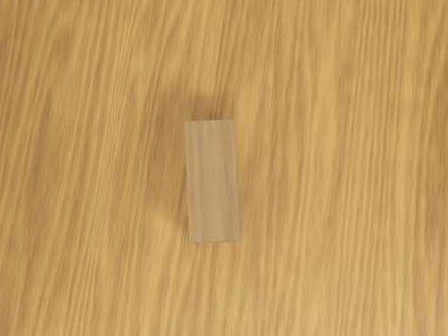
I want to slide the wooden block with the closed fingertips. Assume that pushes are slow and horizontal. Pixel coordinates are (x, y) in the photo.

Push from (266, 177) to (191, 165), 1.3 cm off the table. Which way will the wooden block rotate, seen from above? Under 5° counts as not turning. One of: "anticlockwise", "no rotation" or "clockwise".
anticlockwise
